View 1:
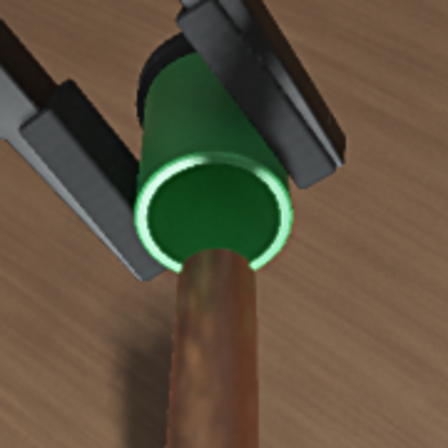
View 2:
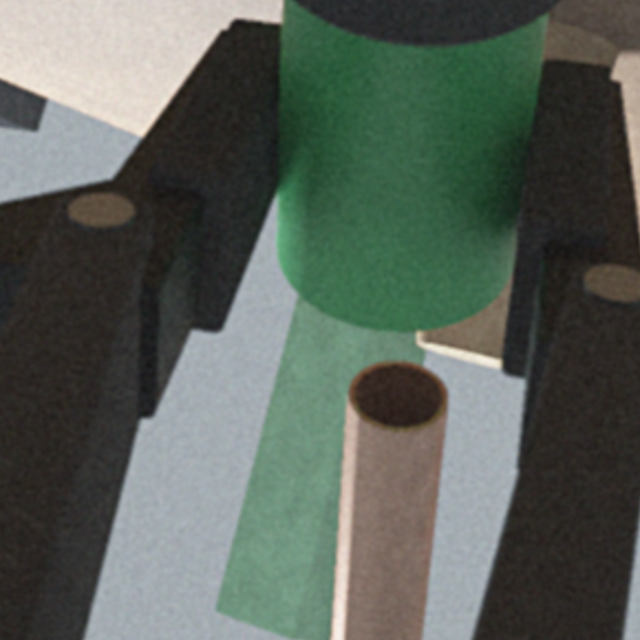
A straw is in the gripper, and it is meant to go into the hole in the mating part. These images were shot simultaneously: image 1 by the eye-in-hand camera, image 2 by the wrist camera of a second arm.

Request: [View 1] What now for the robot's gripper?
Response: It's lined up and straight, so push it straight in.
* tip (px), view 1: (216, 280)
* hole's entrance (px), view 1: (213, 219)
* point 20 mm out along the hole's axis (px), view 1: (214, 310)
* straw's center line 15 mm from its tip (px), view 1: (215, 357)
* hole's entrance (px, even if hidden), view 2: (394, 251)
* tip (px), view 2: (398, 395)
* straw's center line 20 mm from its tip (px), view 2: (386, 534)
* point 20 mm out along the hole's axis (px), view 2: (382, 401)
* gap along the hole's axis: 16.9 mm
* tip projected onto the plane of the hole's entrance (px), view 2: (410, 266)
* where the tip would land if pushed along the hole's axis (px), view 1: (216, 205)
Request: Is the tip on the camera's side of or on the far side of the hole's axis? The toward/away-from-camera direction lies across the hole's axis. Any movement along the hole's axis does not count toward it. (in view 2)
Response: camera's side
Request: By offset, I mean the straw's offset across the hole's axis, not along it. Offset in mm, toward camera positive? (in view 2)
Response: 1.8 mm
